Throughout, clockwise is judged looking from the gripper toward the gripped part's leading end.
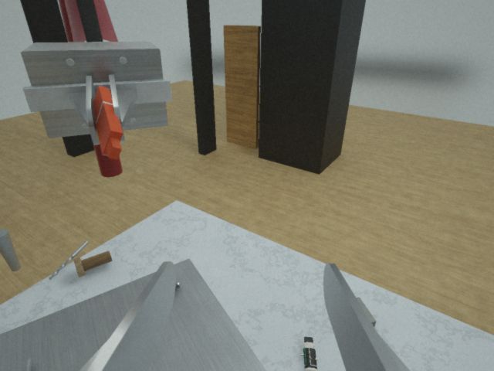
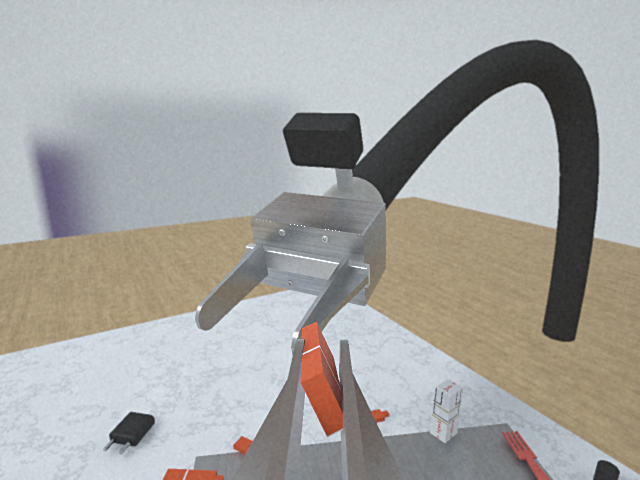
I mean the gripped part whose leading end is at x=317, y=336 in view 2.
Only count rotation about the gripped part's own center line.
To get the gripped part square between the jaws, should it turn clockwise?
Yes
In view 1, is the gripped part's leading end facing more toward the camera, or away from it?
Toward
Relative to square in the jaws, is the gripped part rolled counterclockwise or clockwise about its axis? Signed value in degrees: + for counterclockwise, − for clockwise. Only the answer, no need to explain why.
26
